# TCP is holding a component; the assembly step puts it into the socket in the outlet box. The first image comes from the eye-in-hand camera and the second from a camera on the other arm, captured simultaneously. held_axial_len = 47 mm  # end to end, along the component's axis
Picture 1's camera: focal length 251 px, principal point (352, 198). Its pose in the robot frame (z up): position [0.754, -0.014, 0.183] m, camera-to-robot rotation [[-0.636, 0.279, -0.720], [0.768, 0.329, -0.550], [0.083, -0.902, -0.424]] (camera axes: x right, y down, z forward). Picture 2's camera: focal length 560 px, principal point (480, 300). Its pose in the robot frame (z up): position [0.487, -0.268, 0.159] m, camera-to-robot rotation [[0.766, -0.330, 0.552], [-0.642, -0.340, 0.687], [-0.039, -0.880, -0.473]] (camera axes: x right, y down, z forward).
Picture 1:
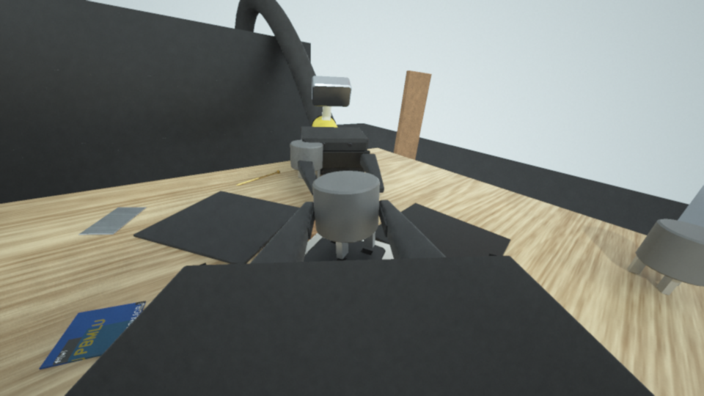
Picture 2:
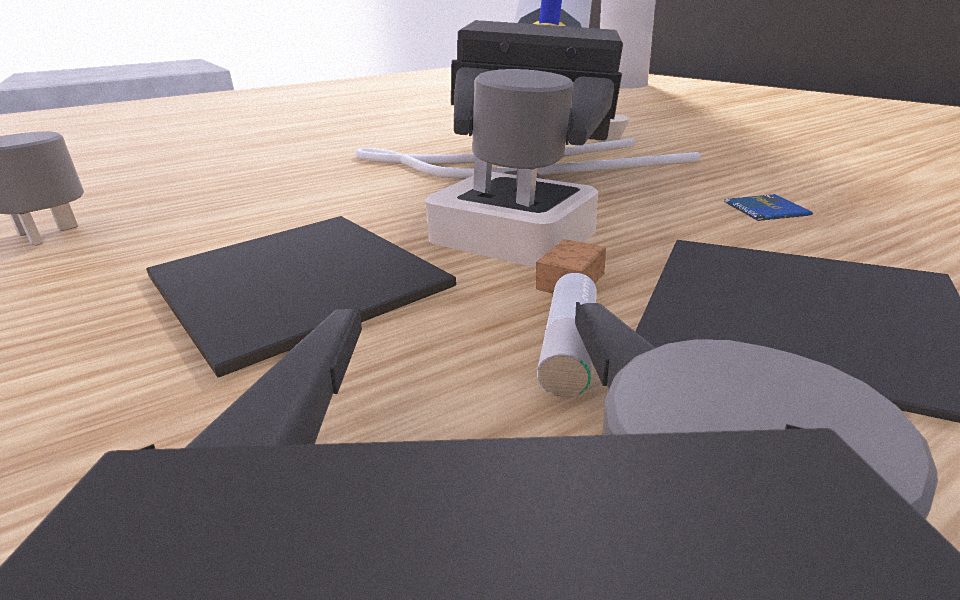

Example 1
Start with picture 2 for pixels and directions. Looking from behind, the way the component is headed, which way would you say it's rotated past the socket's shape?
Clockwise.
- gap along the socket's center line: 1.7 mm

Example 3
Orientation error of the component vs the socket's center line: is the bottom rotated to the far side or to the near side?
far side
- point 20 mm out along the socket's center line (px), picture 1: (347, 227)
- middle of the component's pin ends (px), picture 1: (347, 249)

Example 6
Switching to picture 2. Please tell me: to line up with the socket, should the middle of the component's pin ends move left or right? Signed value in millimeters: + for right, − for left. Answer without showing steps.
+1.8

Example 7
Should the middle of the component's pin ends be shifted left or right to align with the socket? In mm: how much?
1.8 mm right
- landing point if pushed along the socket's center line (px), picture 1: (347, 251)
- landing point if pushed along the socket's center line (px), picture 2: (515, 195)

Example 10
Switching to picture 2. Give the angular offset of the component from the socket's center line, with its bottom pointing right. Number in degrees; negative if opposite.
-5

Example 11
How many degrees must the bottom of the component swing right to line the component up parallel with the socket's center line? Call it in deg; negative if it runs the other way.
+5

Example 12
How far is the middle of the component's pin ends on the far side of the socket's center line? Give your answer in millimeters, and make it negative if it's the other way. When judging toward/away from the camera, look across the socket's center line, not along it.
-3.1

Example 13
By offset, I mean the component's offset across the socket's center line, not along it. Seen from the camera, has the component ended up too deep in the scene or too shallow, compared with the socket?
Too shallow
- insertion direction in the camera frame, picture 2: [0.04, 0.88, 0.47]
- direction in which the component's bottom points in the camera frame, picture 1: [0.01, 0.92, 0.38]
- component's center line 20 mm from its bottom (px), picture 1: (347, 221)
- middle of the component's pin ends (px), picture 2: (514, 191)
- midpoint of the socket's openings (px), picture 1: (345, 254)
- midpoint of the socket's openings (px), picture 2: (519, 193)
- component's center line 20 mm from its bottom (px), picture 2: (518, 146)

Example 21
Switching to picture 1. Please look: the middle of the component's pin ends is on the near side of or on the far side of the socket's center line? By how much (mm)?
3.3 mm to the far side

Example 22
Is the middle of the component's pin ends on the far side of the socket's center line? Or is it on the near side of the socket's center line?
far side

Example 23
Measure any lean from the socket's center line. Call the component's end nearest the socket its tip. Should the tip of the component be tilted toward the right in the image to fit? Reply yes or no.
no

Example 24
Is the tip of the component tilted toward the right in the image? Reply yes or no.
yes
